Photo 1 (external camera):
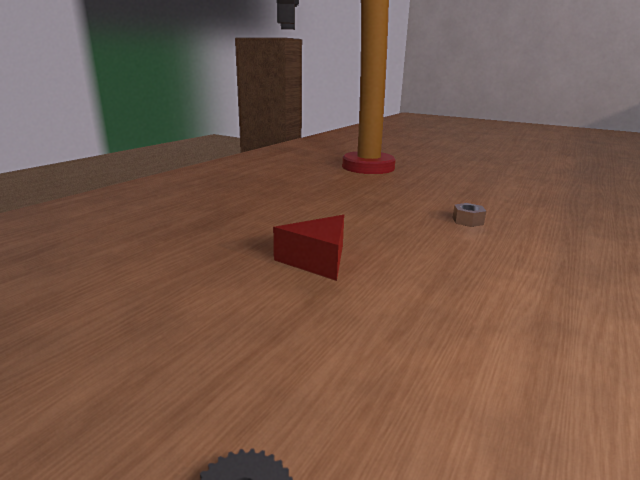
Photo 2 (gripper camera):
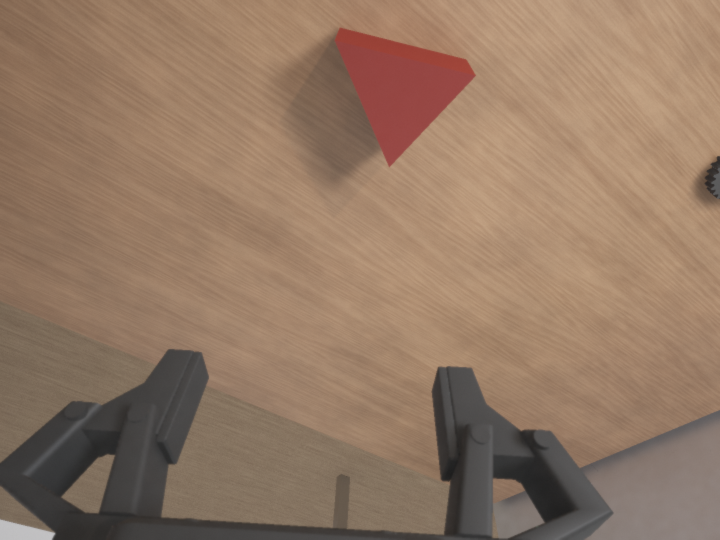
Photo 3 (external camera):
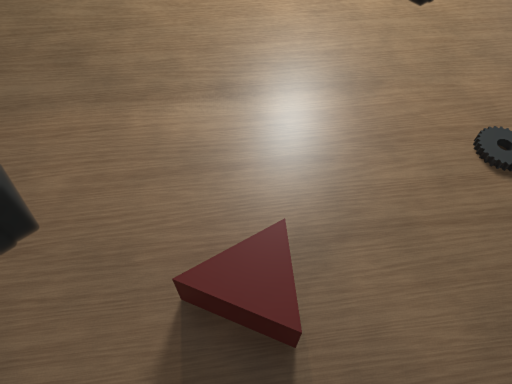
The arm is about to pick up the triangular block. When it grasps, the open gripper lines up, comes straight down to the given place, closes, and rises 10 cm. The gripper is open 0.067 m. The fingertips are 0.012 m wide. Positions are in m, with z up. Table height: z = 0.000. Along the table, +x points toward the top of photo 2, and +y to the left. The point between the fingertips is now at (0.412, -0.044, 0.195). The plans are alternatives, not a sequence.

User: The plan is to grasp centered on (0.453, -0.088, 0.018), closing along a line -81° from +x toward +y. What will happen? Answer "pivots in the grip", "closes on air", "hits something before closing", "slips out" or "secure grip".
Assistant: hits something before closing

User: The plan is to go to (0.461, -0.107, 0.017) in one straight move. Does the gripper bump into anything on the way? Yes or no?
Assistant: Yes

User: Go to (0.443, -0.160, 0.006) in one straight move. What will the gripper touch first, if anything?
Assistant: The triangular block

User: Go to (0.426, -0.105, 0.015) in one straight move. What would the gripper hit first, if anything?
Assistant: The triangular block
